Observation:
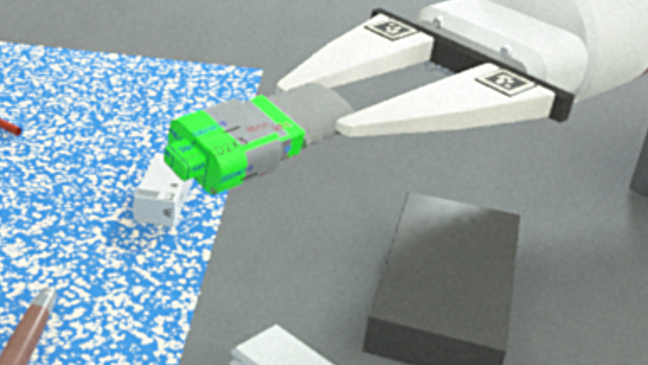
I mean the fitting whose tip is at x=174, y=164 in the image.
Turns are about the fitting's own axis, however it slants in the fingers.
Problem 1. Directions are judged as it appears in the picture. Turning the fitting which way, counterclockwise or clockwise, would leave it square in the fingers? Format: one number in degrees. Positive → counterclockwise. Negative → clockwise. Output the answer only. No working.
10
